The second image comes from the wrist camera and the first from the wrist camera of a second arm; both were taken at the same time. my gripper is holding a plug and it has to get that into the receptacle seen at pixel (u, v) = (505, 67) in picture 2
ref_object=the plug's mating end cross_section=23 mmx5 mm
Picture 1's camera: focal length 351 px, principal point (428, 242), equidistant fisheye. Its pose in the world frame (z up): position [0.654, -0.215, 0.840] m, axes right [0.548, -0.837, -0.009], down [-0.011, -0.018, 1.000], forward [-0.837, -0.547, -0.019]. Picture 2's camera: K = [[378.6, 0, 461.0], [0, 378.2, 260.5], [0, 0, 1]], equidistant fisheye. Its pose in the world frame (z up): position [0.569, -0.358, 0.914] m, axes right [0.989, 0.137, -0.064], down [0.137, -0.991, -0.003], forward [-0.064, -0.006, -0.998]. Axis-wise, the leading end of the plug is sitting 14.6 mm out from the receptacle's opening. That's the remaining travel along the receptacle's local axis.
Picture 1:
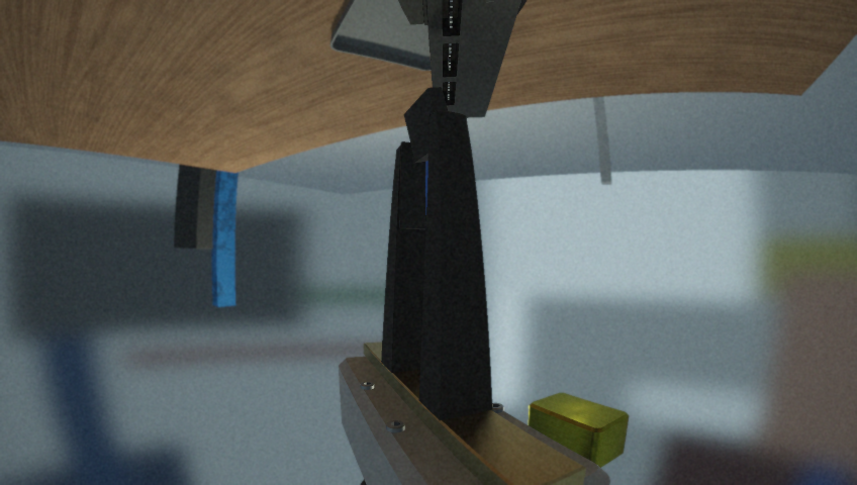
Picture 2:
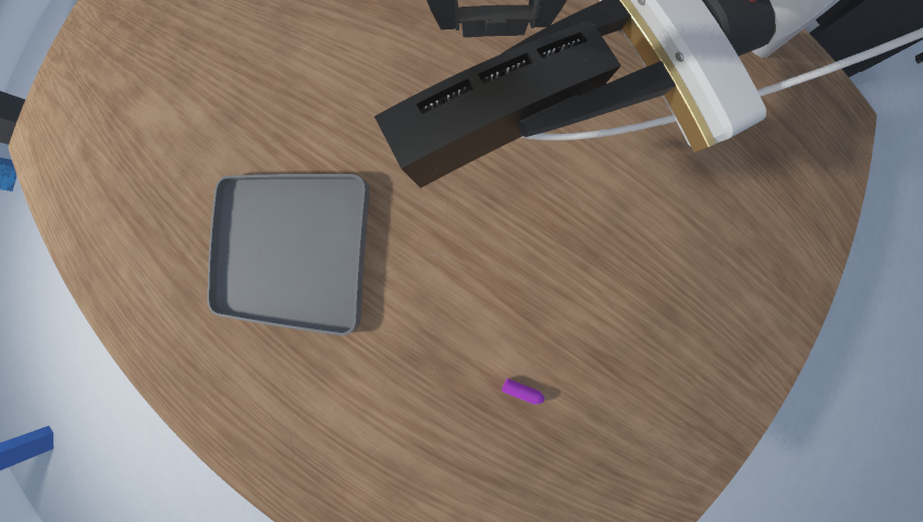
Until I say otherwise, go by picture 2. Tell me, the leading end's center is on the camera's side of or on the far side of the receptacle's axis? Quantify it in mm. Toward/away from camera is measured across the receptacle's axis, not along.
Far side, 8.3 mm
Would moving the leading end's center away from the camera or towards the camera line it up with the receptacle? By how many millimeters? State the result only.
Towards, 8.3 mm
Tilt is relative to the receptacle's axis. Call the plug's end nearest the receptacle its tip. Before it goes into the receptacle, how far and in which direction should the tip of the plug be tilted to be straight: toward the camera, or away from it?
11° toward the camera
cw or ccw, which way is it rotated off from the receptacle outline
cw
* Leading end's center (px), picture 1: (421, 101)
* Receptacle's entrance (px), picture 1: (450, 61)
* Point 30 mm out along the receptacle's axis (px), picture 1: (457, 142)
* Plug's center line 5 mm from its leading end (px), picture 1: (424, 115)
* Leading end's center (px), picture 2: (493, 30)
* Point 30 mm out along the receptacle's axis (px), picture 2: (513, 30)
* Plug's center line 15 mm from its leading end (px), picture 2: (495, 15)
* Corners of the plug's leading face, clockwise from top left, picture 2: (462, 26), (523, 24), (524, 35), (462, 38)
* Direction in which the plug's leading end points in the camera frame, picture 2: [0.03, -0.25, 0.97]
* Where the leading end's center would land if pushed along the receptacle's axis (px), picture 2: (491, 48)
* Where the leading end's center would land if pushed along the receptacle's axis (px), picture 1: (418, 64)
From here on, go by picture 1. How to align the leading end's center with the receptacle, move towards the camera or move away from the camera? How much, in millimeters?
Towards, 0.5 mm
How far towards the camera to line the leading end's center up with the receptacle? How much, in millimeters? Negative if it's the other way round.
+0.5
